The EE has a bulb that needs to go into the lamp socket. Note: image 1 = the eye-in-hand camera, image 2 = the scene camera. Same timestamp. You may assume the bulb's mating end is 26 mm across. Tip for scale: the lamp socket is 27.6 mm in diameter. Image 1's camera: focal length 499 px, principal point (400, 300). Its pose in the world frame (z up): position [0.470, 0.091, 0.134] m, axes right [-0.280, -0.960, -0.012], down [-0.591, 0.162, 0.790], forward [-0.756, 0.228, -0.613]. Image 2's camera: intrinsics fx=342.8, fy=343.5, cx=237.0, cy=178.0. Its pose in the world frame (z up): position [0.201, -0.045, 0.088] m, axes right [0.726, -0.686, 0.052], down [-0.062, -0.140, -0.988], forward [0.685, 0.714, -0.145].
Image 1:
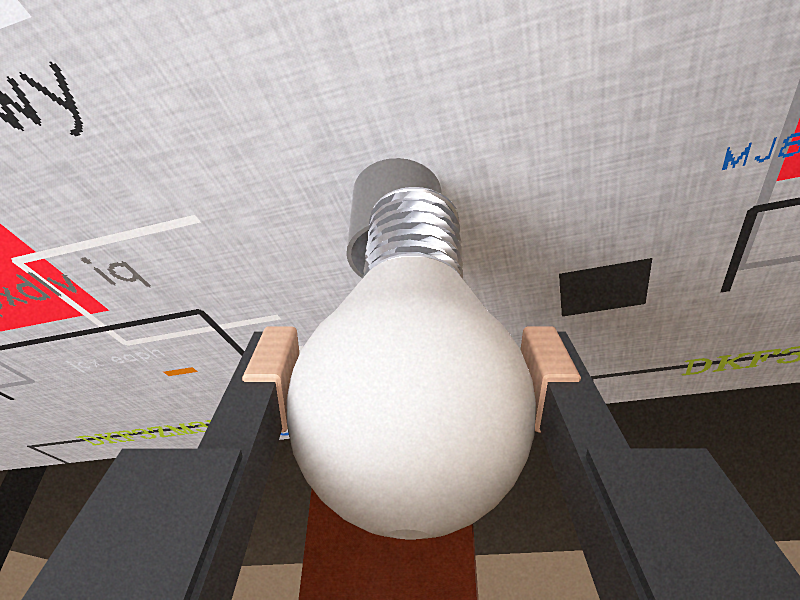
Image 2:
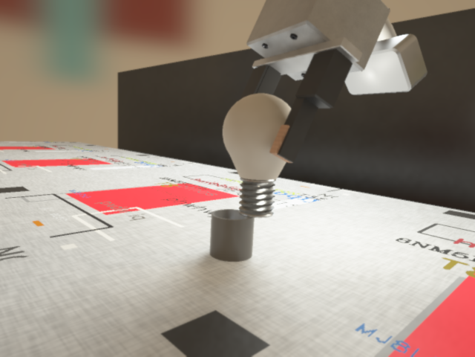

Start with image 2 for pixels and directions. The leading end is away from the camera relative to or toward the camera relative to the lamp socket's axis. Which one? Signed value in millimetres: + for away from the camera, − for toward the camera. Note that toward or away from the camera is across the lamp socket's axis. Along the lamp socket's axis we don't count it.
3.0

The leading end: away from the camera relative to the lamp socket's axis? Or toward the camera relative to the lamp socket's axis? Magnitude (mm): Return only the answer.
3.0 mm away

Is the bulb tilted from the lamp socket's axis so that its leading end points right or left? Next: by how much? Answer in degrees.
1 degree right

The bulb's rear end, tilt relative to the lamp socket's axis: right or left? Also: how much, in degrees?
1 degree left

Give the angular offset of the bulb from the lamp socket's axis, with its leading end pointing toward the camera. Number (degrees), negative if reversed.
1

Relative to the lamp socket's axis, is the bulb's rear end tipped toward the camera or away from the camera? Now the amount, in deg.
1 degree away
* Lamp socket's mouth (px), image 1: (395, 256)
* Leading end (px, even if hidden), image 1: (414, 220)
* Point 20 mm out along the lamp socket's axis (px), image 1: (394, 308)
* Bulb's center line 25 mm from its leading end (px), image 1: (412, 288)
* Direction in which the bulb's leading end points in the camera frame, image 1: [0.03, -0.79, 0.61]
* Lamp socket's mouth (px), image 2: (233, 214)
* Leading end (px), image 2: (256, 214)
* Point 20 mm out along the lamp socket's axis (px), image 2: (234, 186)
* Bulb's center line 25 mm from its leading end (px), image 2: (258, 178)
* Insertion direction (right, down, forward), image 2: [-0.05, 0.99, 0.14]
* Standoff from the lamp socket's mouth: 0.4 mm
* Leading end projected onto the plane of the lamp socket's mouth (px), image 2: (256, 214)
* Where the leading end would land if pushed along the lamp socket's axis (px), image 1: (414, 219)
